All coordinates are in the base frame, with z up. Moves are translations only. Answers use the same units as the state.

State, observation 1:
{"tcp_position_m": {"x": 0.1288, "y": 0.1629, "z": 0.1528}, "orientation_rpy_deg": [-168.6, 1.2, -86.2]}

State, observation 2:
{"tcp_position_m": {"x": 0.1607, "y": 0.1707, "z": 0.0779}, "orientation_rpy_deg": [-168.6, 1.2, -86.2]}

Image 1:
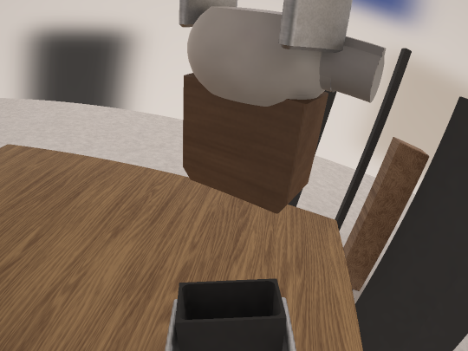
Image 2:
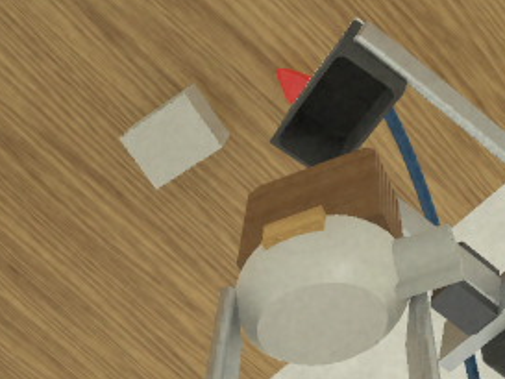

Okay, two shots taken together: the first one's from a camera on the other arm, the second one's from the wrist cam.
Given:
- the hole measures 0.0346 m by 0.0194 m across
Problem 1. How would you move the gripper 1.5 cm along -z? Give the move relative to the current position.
{"x": 0.0000, "y": 0.0000, "z": -0.0150}

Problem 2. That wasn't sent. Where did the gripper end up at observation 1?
{"x": 0.1288, "y": 0.1629, "z": 0.1528}

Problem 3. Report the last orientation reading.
[-168.6, 1.2, -86.2]
